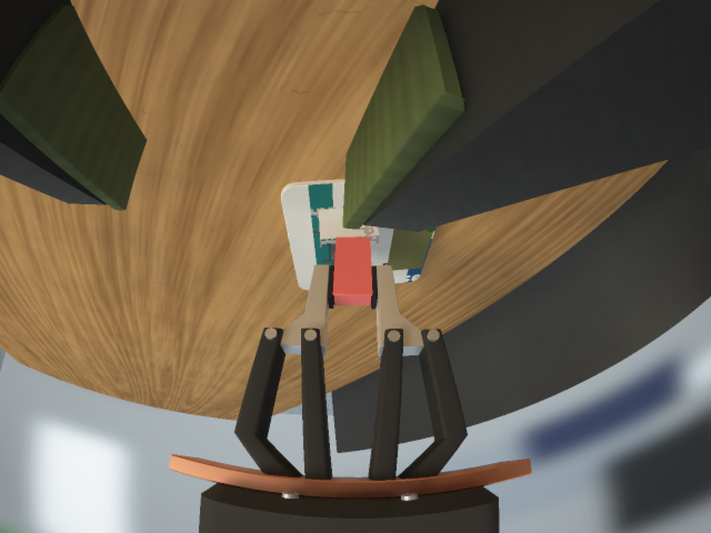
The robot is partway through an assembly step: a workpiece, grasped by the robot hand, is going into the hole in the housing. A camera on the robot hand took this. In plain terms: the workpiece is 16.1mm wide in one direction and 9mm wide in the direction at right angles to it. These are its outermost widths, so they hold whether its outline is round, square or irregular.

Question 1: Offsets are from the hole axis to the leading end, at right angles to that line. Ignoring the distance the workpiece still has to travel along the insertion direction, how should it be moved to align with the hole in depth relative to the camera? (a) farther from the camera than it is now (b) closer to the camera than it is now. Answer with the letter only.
a
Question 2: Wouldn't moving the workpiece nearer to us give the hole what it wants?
No
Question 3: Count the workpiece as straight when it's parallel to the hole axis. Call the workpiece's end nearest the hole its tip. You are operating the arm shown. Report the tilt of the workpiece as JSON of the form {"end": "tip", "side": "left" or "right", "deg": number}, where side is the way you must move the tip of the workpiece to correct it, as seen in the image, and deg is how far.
{"end": "tip", "side": "left", "deg": 7}
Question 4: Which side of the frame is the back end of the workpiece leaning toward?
Left
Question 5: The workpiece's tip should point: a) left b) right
a
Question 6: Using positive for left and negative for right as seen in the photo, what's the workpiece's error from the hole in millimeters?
-2.4 mm
